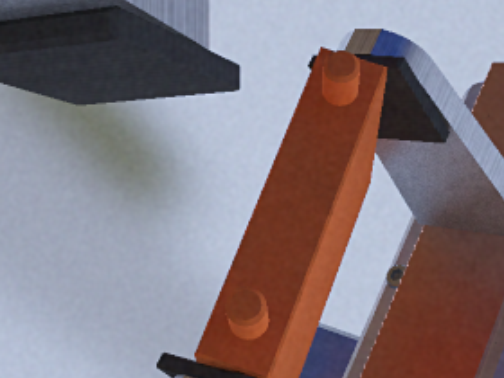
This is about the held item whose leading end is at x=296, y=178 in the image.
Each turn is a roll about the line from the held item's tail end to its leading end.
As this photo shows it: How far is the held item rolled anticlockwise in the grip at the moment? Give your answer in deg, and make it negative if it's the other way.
+4
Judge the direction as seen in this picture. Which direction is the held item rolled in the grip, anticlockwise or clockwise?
anticlockwise
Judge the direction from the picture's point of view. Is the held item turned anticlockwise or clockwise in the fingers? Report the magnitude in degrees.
anticlockwise, 4°
